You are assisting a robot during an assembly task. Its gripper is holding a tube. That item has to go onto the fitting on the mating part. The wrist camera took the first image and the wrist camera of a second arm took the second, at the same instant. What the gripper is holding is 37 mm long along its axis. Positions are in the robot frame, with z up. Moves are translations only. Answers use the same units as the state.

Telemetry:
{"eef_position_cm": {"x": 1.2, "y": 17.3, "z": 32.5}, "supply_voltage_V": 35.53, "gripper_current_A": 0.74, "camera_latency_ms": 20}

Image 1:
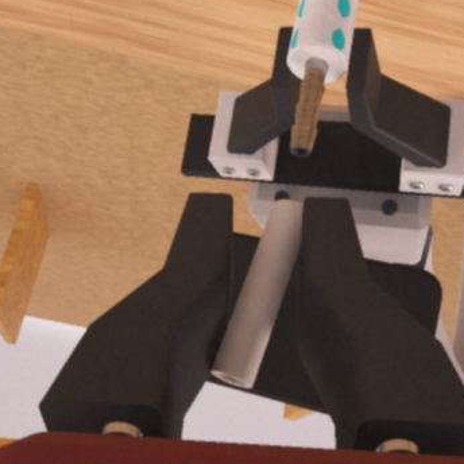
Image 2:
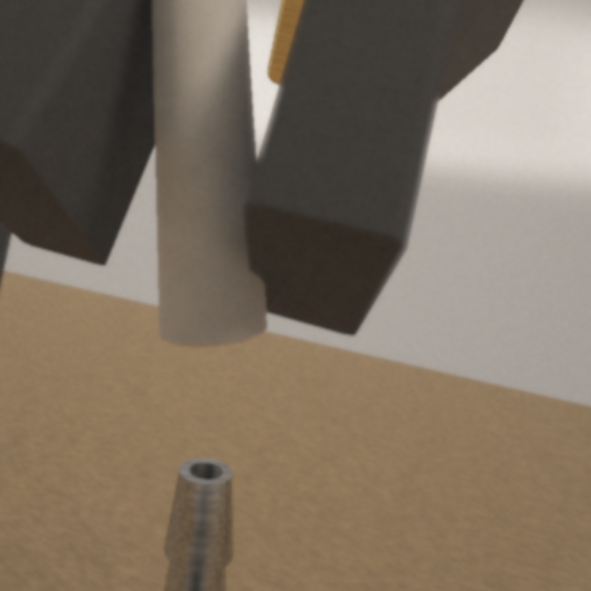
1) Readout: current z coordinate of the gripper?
32.5 cm
